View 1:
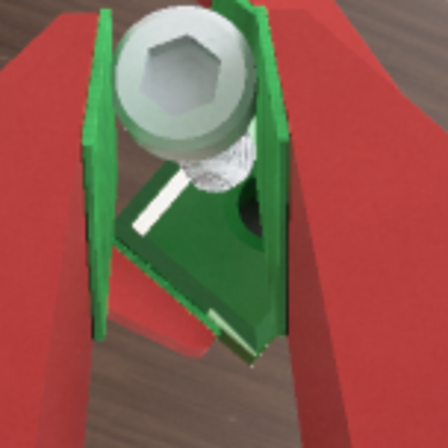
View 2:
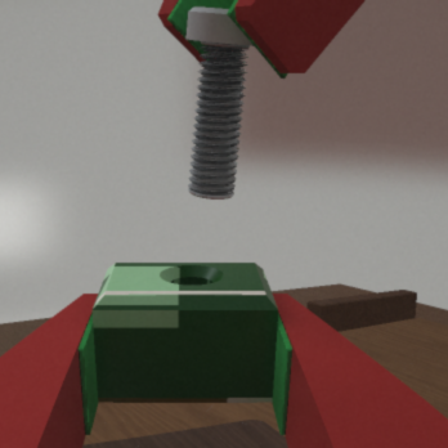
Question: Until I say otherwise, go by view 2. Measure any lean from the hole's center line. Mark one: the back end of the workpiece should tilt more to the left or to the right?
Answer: left
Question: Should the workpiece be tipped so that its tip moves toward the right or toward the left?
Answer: Its tip should move toward the right.
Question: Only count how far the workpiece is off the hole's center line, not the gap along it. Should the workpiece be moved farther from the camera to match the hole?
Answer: Yes
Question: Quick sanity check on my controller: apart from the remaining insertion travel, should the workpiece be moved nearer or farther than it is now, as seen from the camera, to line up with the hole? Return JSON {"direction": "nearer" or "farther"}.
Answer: {"direction": "farther"}
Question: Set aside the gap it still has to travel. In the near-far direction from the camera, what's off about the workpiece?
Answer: It's too near the camera.
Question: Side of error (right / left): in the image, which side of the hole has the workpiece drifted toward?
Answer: Right
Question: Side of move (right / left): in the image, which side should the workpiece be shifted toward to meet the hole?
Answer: Left
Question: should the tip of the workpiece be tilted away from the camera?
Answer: no
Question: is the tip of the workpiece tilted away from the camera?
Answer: yes
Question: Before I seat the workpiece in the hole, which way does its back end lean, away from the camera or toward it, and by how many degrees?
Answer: Toward the camera, by 4.6 degrees.
